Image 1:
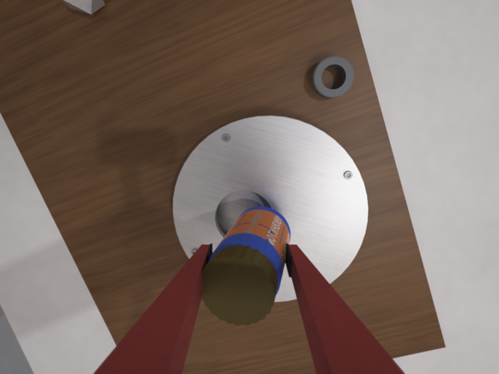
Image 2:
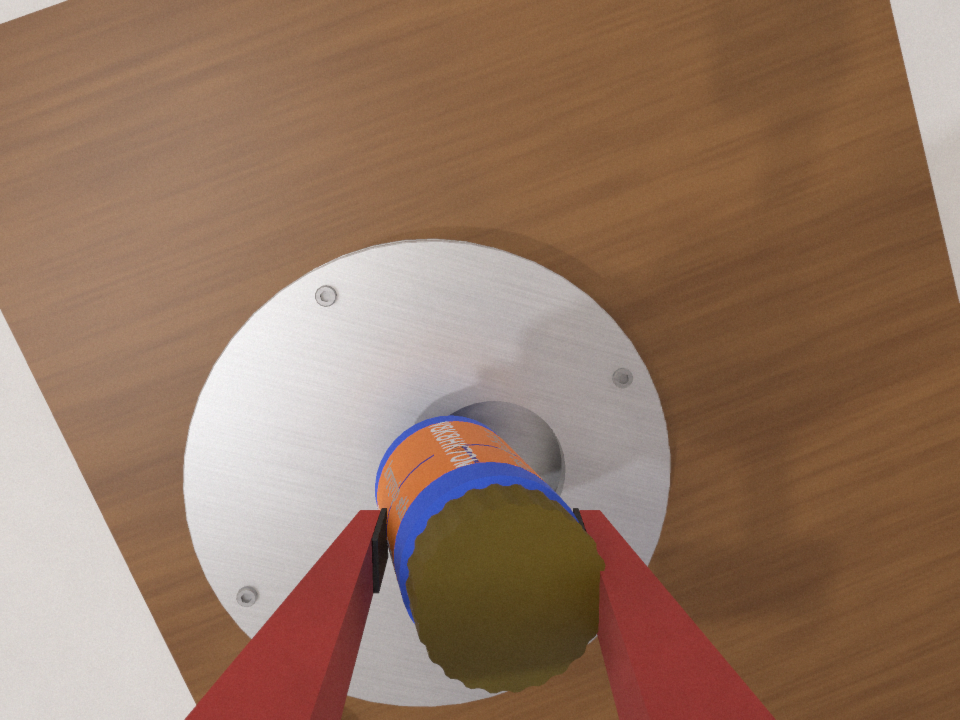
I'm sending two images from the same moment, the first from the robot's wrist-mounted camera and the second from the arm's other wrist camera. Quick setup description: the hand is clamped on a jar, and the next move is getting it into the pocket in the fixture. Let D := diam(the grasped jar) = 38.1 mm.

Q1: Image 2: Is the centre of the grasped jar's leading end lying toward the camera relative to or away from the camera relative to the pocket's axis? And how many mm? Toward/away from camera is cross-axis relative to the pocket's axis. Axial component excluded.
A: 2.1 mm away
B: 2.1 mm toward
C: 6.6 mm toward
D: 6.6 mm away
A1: C
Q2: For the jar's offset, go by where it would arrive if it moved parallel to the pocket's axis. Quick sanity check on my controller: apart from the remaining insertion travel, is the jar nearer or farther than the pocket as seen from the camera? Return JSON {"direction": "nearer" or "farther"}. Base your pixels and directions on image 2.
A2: {"direction": "nearer"}
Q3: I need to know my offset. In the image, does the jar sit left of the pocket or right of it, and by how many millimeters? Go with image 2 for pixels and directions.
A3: Left of it, 13.2 mm
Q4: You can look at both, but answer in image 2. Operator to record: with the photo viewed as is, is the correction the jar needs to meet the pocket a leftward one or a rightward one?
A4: Rightward
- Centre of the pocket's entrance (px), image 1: (244, 219)
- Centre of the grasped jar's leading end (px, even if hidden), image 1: (262, 232)
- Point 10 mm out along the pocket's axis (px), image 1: (242, 223)
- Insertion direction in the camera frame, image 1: [0.10, -0.22, 0.97]
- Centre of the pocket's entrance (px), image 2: (492, 473)
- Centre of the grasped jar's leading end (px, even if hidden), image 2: (445, 483)
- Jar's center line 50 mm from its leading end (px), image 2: (488, 556)
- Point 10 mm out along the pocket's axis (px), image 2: (496, 485)
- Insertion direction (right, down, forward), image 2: [-0.10, -0.18, 0.98]
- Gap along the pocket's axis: 16.3 mm
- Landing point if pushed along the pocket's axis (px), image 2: (442, 464)
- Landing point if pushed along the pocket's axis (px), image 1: (264, 223)
